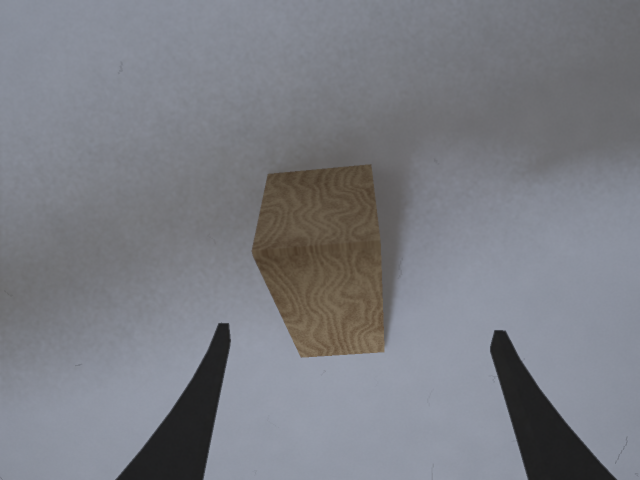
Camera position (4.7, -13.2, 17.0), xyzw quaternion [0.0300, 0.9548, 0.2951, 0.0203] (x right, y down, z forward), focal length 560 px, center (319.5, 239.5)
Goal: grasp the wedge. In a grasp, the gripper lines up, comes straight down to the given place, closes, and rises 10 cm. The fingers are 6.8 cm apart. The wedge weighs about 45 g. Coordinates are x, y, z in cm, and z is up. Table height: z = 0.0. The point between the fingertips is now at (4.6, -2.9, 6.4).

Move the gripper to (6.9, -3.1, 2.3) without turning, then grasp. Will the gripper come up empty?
No.

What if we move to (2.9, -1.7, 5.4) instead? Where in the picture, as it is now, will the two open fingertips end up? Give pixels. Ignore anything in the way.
(299, 337) and (538, 343)

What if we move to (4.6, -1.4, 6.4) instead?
(239, 373) and (486, 380)

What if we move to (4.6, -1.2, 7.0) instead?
(236, 396) and (490, 403)

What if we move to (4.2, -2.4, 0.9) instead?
(265, 231) and (463, 236)
